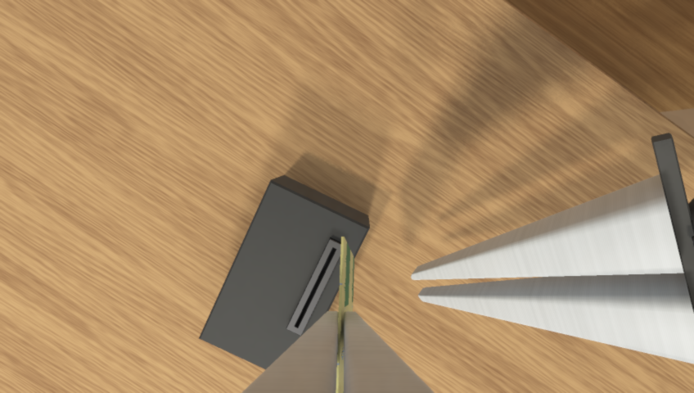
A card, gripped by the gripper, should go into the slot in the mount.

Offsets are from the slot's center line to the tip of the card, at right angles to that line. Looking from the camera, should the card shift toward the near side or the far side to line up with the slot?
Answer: Far side

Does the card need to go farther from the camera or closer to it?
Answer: Farther from the camera, by 5.8 mm.

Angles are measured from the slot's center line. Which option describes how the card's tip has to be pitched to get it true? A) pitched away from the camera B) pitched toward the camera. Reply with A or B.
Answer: B

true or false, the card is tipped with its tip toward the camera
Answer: false

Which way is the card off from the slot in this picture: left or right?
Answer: right

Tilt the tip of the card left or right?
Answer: Left

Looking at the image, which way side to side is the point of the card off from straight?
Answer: Right

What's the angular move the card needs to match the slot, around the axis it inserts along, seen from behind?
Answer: 24.5 degrees clockwise
